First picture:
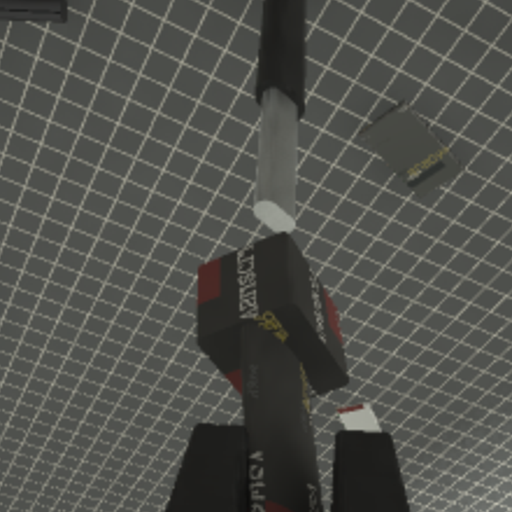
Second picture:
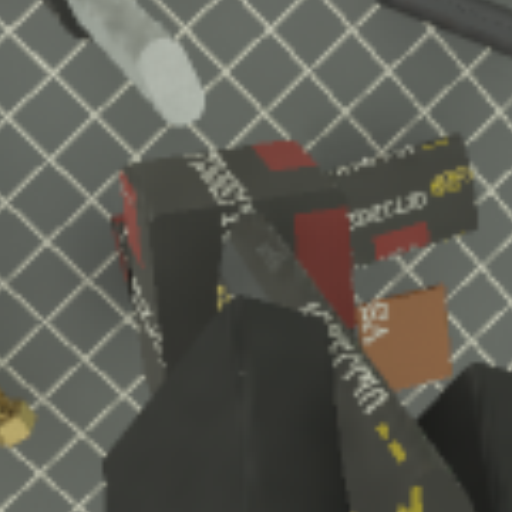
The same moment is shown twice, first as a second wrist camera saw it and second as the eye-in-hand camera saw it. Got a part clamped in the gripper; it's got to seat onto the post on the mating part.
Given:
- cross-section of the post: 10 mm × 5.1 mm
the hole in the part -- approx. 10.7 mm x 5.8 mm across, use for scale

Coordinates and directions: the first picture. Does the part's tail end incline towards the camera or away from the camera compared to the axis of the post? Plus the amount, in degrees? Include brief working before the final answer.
Leading end at (269, 289)
30 mm back along its center line: (282, 441)
If it were straight, that would be at (262, 439)
The difference has a component of 1.8 px away from the camera
At about 4.34 px/mm, that's 1.8 / 4.34 = 0.4 mm
Its tail end leans asin(0.4 / 30) = 1° that way, so its leading end points towards the camera
Answer: 1° away
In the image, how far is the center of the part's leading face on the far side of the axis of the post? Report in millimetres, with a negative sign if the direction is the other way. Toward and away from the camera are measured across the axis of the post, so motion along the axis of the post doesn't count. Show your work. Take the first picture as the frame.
The first picture: leading end at (269, 289), post at (274, 217)
The second picture: leading end at (221, 263), post at (172, 82)
Let g be the gap along the axis, d the offset away from the first picture's camera, and s the offset to the right in the first picture
s ≈ -0.2 mm
In the first picture it looks 11.9 mm out along the axis: 0.62 g + 0.79 d = 11.9
In the second picture it looks -8.0 mm across the axis (right is positive): 0.9 d - 0.43 s = -8.0
Solving: g = 30.6 mm, d = -9.0 mm
Answer: -9.0
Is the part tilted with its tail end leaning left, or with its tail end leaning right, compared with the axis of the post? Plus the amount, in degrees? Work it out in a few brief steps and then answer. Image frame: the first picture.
Leading end at (269, 289)
30 mm back along its center line: (282, 441)
If it were straight, that would be at (262, 439)
The difference has a component of 20.0 px right
At about 7.24 px/mm, that's 20.0 / 7.24 = 2.8 mm
Its tail end leans asin(2.8 / 30) = 5° that way, so its leading end points left
Answer: 5° right
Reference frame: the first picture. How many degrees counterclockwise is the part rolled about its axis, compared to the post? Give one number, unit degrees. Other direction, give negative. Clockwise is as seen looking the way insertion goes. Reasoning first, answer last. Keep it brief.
Across its leading end, its midline runs from (226, 306) to (314, 271)
Matched to the post, that would run from (236, 315) to (305, 262)
So it's rolled about 19° clockwise
Answer: -19
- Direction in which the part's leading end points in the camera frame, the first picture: [-0.07, -0.69, 0.72]
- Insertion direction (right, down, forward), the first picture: [0.02, -0.68, 0.73]
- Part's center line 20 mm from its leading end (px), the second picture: (270, 343)
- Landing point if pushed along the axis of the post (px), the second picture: (142, 160)
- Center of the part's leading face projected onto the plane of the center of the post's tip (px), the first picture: (275, 181)
